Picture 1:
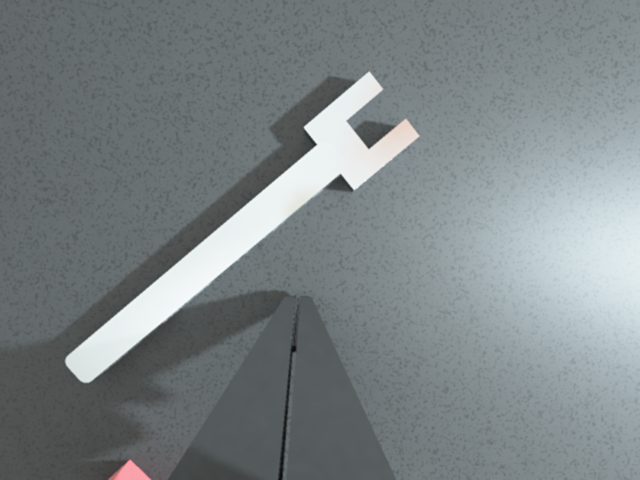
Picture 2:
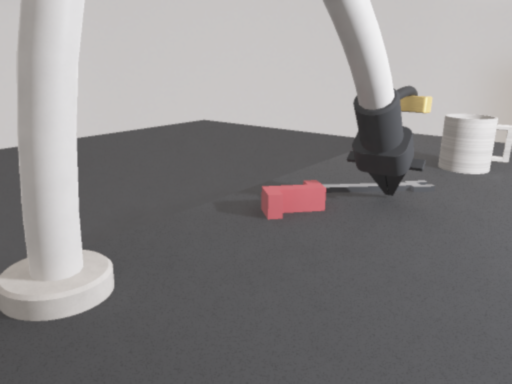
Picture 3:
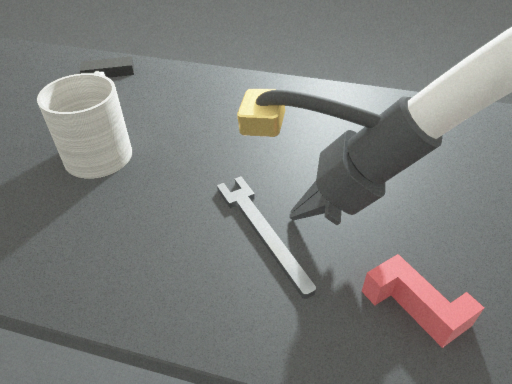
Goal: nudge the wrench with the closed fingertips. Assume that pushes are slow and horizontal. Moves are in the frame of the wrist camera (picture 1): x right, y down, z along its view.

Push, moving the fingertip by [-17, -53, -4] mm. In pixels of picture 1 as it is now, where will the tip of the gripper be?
[258, 177]

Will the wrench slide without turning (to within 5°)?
No

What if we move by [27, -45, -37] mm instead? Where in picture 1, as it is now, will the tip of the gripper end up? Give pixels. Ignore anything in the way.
[379, 177]

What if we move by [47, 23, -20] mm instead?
[423, 374]

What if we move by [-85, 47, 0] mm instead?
[105, 406]

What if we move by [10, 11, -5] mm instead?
[320, 328]
